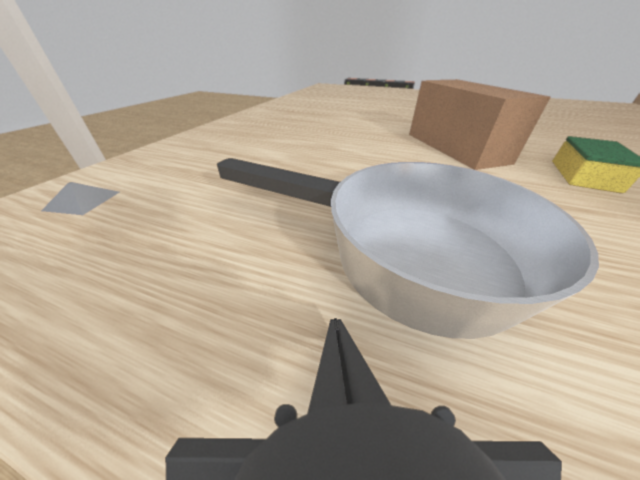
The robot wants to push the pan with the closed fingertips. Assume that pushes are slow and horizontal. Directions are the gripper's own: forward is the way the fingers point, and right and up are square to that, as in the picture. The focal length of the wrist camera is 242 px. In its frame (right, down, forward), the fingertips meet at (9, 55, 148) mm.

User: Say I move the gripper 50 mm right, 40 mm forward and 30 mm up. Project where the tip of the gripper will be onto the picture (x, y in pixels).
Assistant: (397, 270)

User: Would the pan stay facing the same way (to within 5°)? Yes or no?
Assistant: Yes
